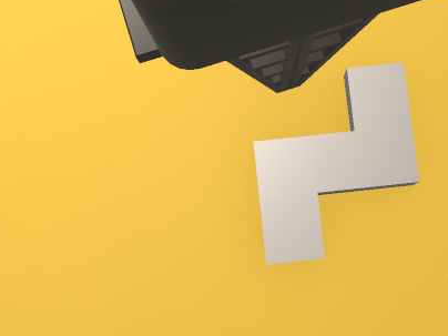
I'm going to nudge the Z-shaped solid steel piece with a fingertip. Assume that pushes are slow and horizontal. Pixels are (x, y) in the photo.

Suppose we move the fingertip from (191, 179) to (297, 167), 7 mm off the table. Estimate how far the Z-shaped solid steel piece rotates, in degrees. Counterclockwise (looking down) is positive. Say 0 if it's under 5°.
0
